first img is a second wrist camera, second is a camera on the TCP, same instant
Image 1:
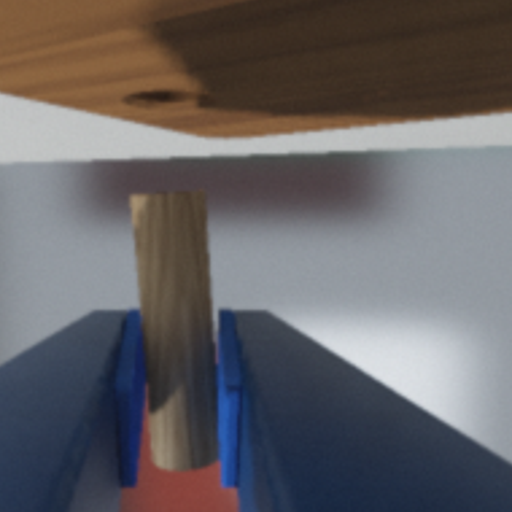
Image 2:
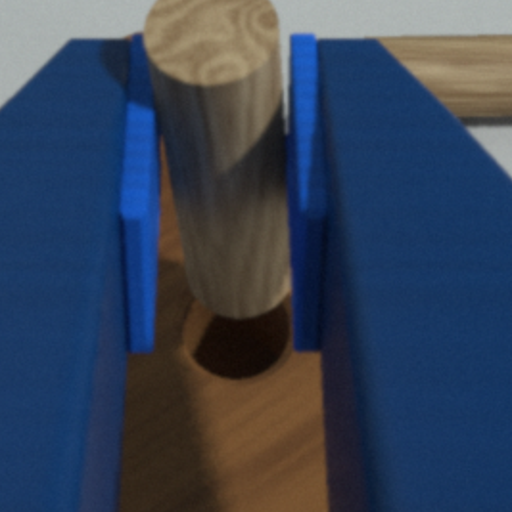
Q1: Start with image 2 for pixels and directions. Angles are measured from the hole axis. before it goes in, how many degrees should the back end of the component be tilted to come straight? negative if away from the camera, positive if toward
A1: +4°
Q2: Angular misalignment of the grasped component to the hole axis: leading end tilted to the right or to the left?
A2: Right
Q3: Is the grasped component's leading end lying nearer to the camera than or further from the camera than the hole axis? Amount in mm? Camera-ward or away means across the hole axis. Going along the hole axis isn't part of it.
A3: 0.9 mm further
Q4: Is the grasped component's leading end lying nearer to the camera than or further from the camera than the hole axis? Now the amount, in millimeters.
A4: 0.9 mm further
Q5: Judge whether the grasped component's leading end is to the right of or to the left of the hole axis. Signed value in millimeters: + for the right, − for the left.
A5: +0.3
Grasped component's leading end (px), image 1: (168, 192)
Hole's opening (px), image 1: (170, 100)
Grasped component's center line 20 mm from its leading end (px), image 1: (178, 339)
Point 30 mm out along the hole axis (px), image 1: (171, 331)
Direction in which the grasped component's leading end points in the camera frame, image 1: [-0.07, -0.98, -0.20]
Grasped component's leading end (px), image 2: (240, 268)
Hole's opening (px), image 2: (236, 324)
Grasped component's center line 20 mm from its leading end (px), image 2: (226, 153)
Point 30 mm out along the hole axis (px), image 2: (238, 188)
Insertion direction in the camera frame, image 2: [0.00, 0.56, 0.83]
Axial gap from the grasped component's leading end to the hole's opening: 11.6 mm
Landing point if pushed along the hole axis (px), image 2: (239, 315)
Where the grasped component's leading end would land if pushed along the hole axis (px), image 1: (167, 102)
